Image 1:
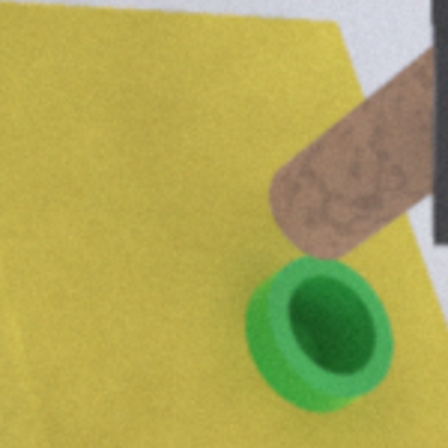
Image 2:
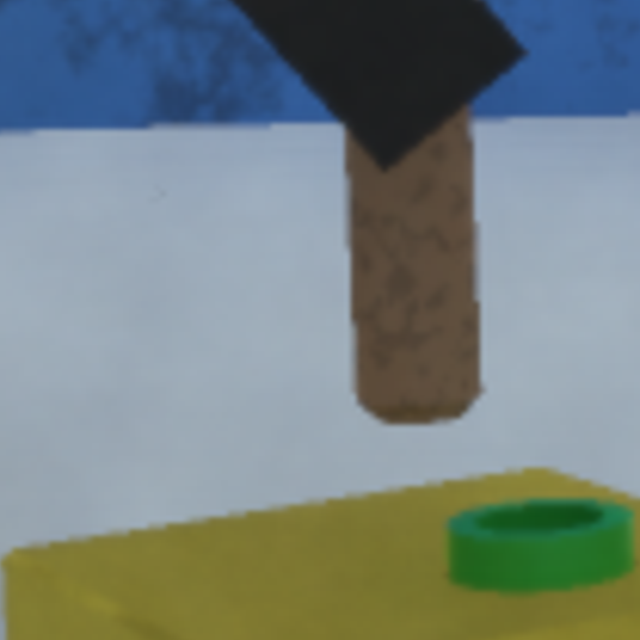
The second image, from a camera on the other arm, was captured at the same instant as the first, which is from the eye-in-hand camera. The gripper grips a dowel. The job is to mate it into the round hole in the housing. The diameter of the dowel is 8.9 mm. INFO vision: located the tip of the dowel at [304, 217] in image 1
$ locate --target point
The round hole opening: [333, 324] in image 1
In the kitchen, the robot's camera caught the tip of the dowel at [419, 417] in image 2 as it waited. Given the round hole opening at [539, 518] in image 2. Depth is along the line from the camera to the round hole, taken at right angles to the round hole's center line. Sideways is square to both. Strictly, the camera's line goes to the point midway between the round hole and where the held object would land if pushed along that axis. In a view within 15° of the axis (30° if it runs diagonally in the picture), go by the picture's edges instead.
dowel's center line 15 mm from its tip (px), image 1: [417, 132]
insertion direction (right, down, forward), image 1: [-0.61, 0.47, 0.63]
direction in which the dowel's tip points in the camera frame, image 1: [-0.62, 0.47, 0.63]
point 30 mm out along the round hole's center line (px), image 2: [521, 94]
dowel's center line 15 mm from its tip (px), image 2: [411, 207]
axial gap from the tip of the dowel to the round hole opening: 7.0 mm
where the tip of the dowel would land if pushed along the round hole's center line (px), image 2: [424, 513]
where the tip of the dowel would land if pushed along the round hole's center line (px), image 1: [257, 253]

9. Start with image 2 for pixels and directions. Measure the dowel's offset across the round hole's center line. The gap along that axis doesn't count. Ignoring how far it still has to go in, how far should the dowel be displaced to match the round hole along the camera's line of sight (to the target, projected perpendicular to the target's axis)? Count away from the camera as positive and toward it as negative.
-4.0 mm

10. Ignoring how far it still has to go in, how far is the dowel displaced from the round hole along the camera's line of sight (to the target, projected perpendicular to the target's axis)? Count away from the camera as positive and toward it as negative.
+4.0 mm

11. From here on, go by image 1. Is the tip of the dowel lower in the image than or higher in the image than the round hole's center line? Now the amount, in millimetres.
higher, 8.7 mm

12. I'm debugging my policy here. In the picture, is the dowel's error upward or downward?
Upward
